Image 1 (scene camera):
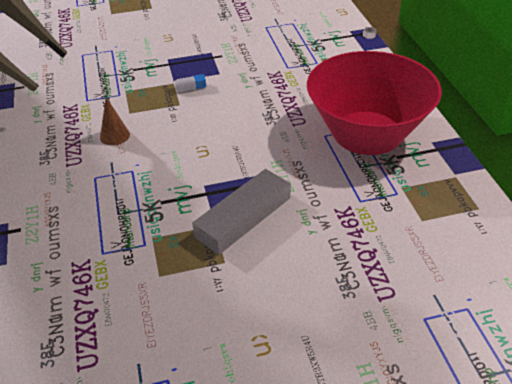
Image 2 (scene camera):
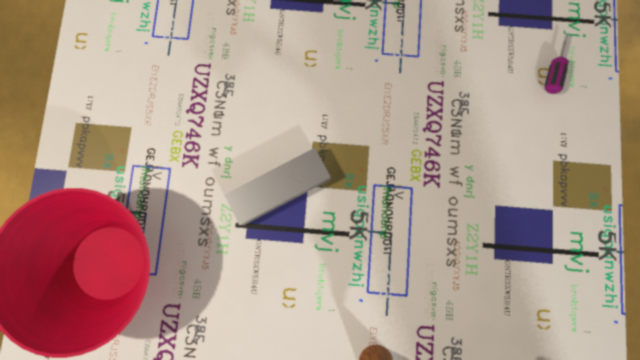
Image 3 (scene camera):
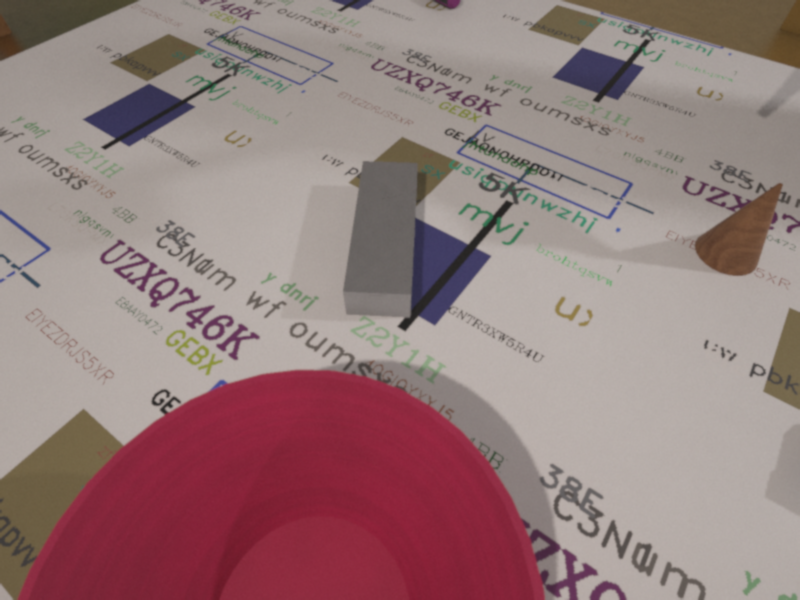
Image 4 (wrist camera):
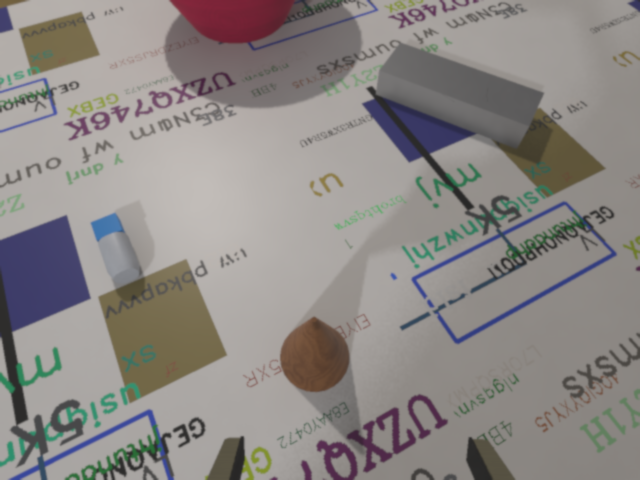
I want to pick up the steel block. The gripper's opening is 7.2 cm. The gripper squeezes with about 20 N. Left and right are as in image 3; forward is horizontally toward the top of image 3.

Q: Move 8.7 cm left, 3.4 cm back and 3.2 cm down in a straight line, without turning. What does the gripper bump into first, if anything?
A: Nothing
